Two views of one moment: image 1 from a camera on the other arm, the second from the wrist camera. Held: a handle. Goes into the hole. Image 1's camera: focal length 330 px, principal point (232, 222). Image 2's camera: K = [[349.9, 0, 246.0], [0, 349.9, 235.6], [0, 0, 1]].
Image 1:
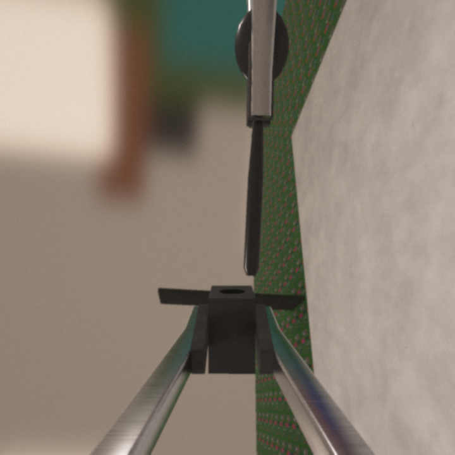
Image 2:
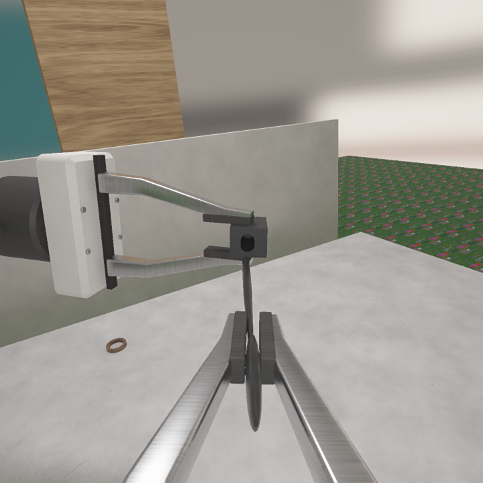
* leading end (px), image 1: (251, 275)
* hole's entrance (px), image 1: (232, 291)
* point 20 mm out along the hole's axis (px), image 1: (232, 252)
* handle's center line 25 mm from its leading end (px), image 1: (253, 225)
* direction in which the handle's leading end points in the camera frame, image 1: [-0.05, 1.00, -0.03]
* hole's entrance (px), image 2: (247, 243)
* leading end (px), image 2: (245, 259)
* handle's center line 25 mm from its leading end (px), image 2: (246, 274)
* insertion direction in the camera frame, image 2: [0.02, -0.28, 0.96]
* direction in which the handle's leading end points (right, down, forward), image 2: [-0.03, -0.32, 0.95]
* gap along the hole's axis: 8.4 mm
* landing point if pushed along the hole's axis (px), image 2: (245, 255)
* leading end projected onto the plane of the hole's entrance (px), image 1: (250, 292)

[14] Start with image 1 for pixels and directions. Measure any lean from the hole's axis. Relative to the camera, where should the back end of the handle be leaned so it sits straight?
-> Toward the camera

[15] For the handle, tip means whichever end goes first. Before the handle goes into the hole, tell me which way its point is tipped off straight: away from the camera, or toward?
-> Toward

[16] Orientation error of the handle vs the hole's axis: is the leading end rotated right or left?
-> left

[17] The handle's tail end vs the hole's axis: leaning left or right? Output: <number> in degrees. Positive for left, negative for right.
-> -2

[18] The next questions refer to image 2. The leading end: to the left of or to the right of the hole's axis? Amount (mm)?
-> 0.6 mm left

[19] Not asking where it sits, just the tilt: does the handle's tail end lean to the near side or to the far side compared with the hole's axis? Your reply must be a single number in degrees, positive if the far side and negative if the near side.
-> 2

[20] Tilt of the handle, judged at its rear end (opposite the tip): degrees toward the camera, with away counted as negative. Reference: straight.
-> -2°

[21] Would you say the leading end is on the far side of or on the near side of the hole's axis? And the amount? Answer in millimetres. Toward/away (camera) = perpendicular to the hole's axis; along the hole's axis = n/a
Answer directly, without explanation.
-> 9.5 mm to the far side

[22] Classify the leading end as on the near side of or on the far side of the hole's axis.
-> far side
